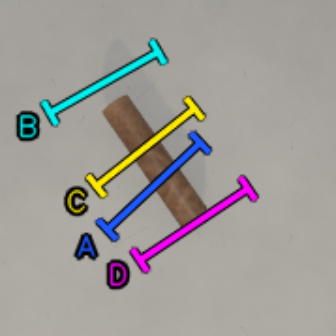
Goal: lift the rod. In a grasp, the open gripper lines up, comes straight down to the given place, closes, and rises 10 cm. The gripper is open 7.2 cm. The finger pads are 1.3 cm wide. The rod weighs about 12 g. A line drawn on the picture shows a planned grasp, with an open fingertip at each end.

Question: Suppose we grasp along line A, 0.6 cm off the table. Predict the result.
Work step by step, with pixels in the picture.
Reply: Open fingertips: (107, 229) and (200, 142)
Way in: clear.
The fingers overlap it by 1.2 cm from their tips.
Width at the pads: 2.0 cm
Once gripped, the pads press on it head-on.
Weight: about 12 g
Center of mass: (153, 159), 1.1 cm horizontally from the middle of where it's gripped
The pads can hold that.
Answer: It's held firmly, and lifts cleanly.
